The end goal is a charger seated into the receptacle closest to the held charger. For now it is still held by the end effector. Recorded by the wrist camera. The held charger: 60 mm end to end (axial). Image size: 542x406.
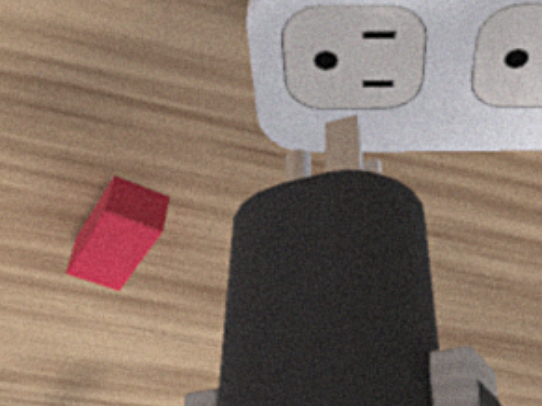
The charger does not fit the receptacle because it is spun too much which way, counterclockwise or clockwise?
counterclockwise
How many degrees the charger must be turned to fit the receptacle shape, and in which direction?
19° clockwise
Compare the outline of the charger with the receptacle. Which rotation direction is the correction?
Clockwise
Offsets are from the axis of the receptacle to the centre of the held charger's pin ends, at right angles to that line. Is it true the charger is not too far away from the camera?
No
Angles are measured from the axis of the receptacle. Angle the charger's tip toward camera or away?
away
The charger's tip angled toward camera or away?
toward
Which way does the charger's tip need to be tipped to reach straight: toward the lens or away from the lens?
Away from the lens, by 4°.
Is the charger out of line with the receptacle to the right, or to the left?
left
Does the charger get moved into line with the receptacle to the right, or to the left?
right
